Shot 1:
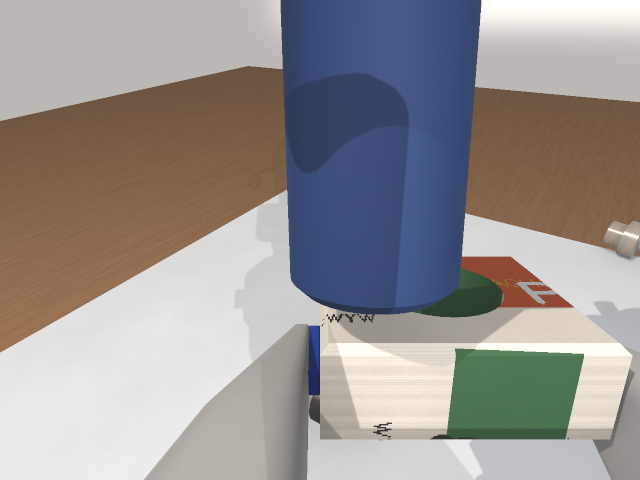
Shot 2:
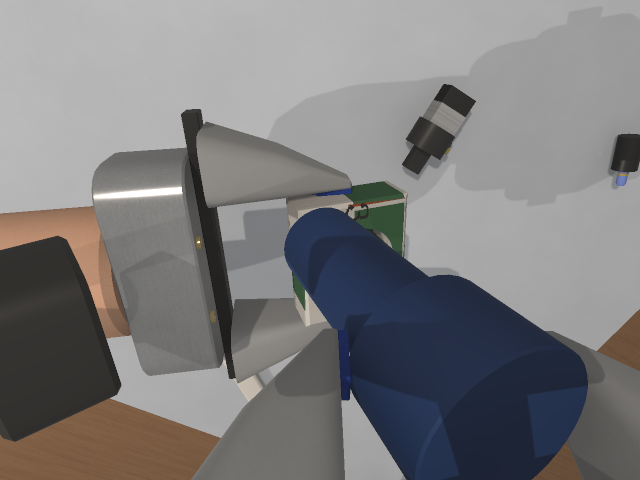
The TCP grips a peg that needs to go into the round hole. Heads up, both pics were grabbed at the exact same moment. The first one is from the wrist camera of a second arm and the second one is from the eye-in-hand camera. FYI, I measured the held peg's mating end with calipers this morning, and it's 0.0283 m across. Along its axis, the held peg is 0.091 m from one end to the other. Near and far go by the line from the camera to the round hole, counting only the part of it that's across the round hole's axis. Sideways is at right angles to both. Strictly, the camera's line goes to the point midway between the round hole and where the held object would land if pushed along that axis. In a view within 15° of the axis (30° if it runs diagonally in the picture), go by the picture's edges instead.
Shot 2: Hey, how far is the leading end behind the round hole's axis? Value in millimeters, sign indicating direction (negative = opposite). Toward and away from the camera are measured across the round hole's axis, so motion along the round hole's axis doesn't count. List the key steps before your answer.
Shot 2: leading end at (319, 242), round hole at (361, 261)
Shot 1: leading end at (372, 284), round hole at (434, 286)
Let g be the gap along the axis, d the offset away from shot 2's camera, and s the offset to the right in shot 2
s ≈ -7.4 mm
In shot 2 it looks -15.0 mm out along the axis: 0.6 g + 0.8 d + 0.03 s = -15.0
In shot 1 it looks -0.9 mm out along the axis: 0.92 g + 0.31 d + 0.25 s = -0.9
Solving: g = 9.7 mm, d = -25.8 mm
=> -25.8
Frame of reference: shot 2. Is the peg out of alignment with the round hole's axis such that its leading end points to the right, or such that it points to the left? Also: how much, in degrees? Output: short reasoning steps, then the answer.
Leading end at (319, 242)
50 mm back along its center line: (390, 316)
If it were straight, that would be at (382, 320)
The difference has a component of 9.3 px to the right
At about 3.85 px/mm, that's 9.3 / 3.85 = 2.4 mm
Its rear end leans asin(2.4 / 50) = 3° that way, so its leading end points to the left
=> 3° left
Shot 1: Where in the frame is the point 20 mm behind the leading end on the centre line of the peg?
(375, 167)
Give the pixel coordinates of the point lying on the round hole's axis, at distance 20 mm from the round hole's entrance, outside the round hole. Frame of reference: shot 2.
(383, 284)
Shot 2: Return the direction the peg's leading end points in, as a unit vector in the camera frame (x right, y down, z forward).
[-0.37, -0.37, 0.85]
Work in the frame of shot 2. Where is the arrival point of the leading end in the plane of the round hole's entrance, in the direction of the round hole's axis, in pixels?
(311, 232)
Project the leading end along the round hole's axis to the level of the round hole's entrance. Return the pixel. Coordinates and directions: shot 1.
(370, 334)
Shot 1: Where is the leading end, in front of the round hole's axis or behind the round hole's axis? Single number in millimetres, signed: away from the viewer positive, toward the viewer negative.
-24.1
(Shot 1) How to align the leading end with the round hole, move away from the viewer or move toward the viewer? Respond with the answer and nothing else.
Away
